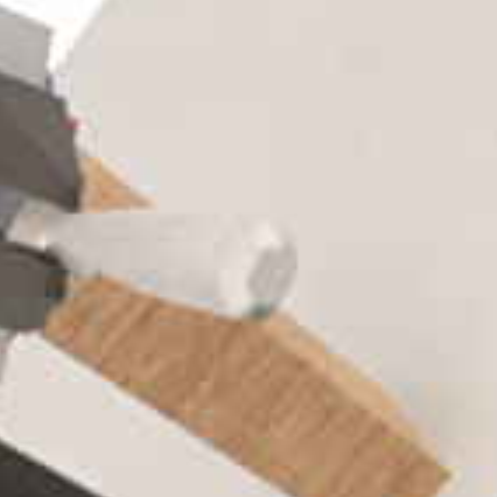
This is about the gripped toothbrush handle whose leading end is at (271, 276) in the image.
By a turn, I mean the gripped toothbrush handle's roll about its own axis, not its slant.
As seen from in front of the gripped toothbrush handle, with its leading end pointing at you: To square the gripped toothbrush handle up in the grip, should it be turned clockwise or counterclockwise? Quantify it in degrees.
20° counterclockwise
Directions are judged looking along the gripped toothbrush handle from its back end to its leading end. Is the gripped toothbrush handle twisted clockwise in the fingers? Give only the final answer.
No
